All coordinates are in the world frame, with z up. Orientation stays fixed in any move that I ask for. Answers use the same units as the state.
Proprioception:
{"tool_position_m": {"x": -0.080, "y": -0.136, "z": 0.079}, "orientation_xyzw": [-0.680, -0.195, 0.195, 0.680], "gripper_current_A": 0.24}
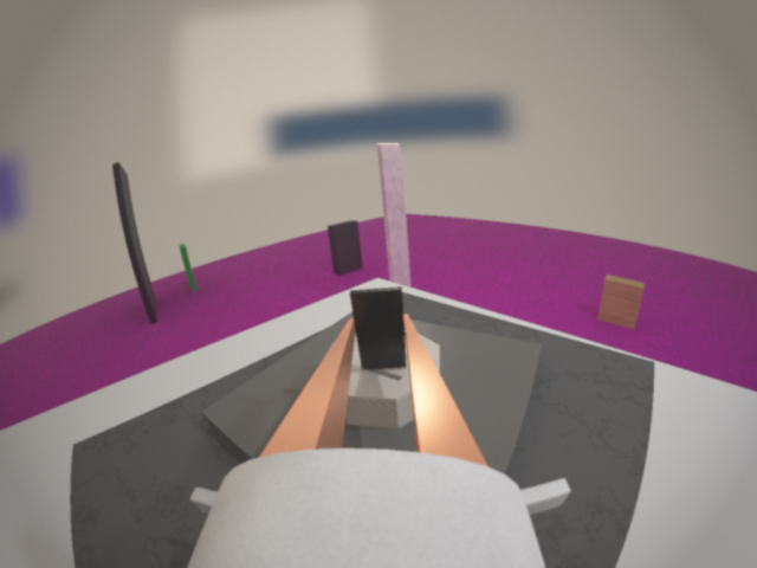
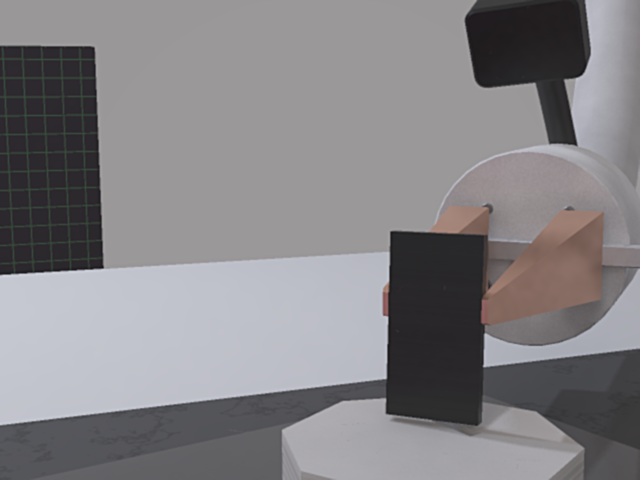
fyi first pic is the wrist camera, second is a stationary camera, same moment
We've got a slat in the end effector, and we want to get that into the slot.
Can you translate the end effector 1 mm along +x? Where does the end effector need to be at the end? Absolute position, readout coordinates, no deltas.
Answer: {"x": -0.079, "y": -0.136, "z": 0.079}
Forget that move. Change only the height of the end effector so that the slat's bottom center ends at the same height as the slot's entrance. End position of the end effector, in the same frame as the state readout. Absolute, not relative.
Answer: {"x": -0.080, "y": -0.136, "z": 0.077}
